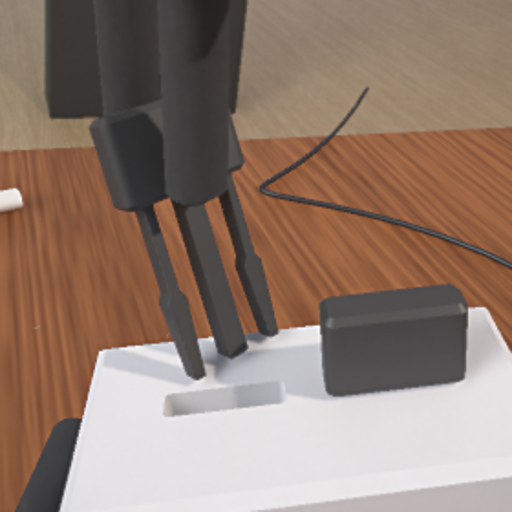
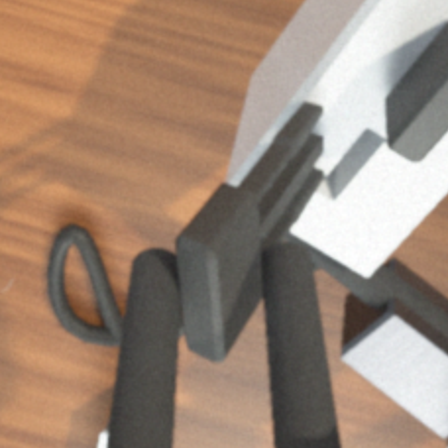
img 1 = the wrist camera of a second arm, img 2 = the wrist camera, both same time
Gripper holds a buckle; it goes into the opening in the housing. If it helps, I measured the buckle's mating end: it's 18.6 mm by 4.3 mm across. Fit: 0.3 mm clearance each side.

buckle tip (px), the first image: (234, 353)
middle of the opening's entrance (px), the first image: (224, 398)
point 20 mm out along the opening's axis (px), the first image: (212, 293)
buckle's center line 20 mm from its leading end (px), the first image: (200, 243)
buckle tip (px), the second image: (314, 139)
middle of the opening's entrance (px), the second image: (349, 165)
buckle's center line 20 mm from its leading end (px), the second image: (269, 202)
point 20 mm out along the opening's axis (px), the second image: (348, 238)
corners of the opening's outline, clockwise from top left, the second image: (366, 126), (388, 139), (333, 203), (313, 191)
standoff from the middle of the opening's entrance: 1.0 mm
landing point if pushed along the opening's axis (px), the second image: (315, 136)
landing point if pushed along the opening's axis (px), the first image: (234, 357)

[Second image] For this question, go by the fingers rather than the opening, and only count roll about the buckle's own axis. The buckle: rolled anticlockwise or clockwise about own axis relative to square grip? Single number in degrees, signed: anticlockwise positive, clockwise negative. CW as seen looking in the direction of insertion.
0

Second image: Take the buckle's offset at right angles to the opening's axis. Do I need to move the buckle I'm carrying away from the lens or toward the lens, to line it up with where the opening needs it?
I need to move it away from the lens.

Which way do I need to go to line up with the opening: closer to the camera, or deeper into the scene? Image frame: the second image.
Deeper into the scene.

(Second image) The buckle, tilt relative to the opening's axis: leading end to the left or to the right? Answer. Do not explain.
right

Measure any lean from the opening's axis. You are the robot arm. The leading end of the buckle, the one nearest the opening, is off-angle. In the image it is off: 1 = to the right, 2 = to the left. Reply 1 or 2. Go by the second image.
1

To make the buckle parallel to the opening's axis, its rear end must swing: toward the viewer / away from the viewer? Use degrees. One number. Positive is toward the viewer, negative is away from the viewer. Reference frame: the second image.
2

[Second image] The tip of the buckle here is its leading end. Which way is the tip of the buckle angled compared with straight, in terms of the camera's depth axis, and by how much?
Toward the camera, 2°

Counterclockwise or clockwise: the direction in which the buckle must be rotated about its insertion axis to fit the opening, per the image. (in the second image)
clockwise

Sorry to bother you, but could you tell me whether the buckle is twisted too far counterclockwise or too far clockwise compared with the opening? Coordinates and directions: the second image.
Counterclockwise
